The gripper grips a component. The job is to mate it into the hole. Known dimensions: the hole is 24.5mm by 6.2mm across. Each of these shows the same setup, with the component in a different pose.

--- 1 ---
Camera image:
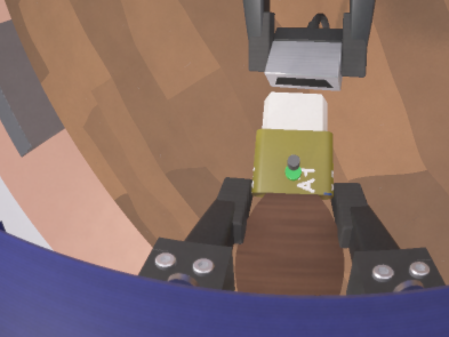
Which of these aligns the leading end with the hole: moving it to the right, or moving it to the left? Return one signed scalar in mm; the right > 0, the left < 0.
1.3

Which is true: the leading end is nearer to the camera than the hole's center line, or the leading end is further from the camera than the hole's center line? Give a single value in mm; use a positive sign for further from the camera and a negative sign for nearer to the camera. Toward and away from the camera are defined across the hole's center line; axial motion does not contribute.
-8.3

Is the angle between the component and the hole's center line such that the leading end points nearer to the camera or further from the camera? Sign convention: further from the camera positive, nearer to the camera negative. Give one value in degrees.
1.8

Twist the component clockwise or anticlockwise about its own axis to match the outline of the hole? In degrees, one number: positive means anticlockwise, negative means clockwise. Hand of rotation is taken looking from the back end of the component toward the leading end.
12.2
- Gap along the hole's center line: 10.6 mm

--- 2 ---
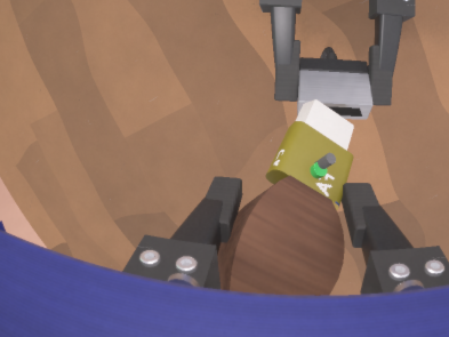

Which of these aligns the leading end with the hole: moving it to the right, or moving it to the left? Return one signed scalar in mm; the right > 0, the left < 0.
1.2

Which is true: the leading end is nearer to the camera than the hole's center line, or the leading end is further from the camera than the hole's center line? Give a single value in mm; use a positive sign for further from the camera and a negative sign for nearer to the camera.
-3.1

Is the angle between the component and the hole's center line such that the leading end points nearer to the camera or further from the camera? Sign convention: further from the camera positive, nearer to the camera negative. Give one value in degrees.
12.4

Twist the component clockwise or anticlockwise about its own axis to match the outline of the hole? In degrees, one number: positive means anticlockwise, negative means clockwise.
25.8
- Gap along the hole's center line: 3.9 mm

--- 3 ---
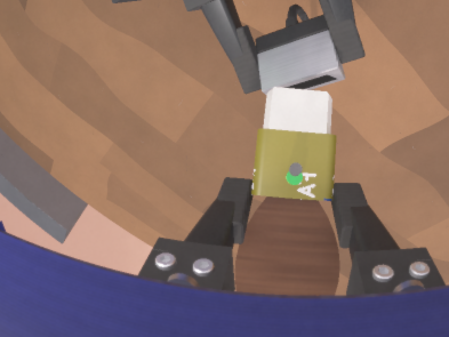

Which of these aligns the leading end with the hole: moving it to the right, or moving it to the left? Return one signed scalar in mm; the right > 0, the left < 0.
1.7

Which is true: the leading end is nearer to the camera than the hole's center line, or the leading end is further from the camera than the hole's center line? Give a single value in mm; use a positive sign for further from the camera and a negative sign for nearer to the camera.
-6.1

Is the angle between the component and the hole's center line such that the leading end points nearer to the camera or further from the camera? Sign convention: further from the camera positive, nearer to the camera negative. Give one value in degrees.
-4.5

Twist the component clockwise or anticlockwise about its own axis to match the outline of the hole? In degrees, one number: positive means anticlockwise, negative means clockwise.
22.9
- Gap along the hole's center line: 4.8 mm
